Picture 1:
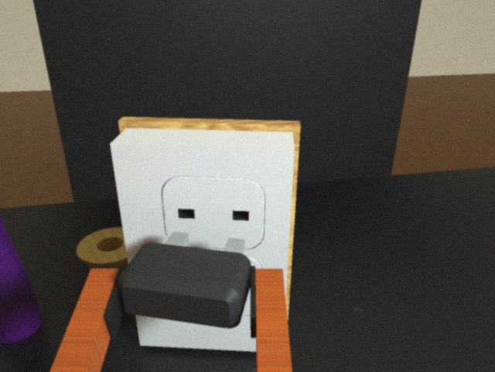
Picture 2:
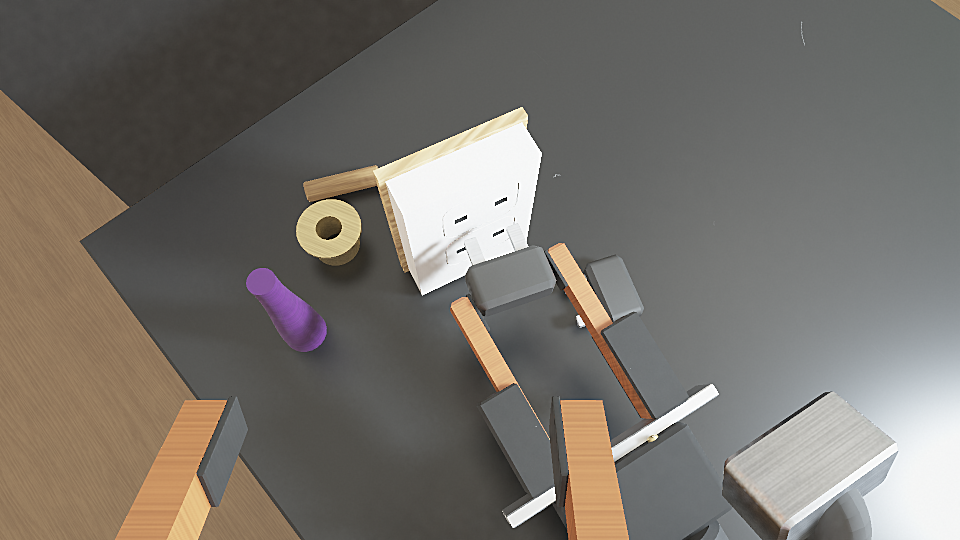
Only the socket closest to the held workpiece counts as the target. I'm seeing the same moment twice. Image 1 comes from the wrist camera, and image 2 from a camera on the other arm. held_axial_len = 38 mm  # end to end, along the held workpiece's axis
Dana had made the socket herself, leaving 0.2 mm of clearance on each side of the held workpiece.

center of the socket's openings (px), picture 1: (213, 214)
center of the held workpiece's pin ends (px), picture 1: (209, 239)
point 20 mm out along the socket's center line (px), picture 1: (205, 242)
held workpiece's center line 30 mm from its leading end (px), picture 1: (183, 290)
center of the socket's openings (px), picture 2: (480, 210)
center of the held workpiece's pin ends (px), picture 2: (490, 233)
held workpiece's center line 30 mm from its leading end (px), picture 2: (512, 287)
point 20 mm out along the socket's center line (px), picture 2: (500, 243)
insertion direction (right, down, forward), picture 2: [-0.46, -0.83, 0.32]
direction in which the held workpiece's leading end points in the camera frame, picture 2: [-0.34, -0.87, 0.34]
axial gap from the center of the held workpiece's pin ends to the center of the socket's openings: 11.2 mm
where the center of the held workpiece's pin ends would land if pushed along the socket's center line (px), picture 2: (480, 214)
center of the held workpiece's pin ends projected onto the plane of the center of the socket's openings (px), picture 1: (213, 223)
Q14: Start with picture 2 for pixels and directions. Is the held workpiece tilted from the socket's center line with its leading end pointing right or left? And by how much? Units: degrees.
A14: right, 7°
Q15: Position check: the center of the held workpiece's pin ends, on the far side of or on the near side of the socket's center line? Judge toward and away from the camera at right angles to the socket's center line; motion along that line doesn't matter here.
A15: far side
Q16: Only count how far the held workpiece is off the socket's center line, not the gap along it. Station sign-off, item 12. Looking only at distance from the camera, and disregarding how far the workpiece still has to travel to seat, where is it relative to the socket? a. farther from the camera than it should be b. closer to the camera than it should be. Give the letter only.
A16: a
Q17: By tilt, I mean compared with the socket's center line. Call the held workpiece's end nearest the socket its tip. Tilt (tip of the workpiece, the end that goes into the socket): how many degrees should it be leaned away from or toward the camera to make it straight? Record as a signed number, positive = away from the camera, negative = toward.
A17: -2°
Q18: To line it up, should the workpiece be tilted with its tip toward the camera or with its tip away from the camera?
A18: Tilt it 2° with its tip toward the camera.
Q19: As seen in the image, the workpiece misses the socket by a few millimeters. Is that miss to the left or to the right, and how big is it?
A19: To the left, 1.2 mm
